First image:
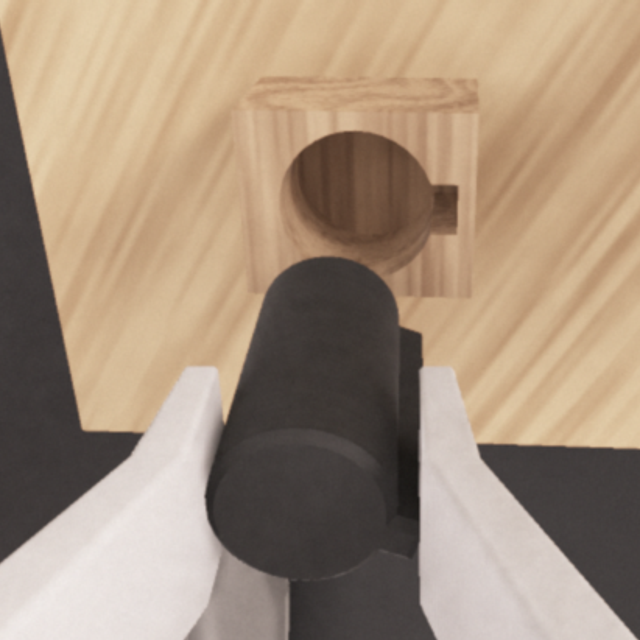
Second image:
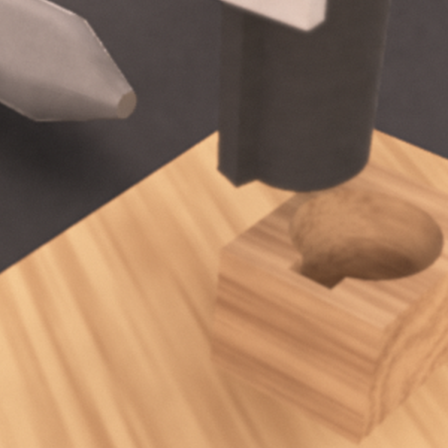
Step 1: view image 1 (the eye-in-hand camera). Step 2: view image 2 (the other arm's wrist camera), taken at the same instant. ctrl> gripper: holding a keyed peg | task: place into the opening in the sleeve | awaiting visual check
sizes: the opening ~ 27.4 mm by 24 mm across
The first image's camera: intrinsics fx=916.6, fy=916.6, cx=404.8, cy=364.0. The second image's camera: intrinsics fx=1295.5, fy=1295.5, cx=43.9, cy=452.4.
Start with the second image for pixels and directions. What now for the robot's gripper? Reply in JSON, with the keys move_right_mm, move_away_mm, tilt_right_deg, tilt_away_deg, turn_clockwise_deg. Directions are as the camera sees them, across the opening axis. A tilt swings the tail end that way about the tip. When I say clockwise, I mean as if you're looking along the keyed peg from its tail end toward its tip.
{"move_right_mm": 11.9, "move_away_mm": -11.2, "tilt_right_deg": 2, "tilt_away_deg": 3, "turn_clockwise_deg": -20}
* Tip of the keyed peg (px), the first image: (330, 316)
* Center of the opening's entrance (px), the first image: (356, 208)
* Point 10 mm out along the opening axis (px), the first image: (349, 232)
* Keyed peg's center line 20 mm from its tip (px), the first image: (320, 382)
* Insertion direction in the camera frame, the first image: [0.06, -0.49, 0.87]
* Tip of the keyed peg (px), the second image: (301, 157)
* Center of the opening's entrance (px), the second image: (365, 233)
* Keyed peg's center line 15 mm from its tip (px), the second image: (308, 74)
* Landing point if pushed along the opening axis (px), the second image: (297, 185)
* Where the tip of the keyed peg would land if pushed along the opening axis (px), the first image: (335, 301)
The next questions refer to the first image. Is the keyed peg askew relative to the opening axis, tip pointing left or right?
Left
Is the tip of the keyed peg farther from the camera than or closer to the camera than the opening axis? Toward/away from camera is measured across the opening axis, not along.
Farther
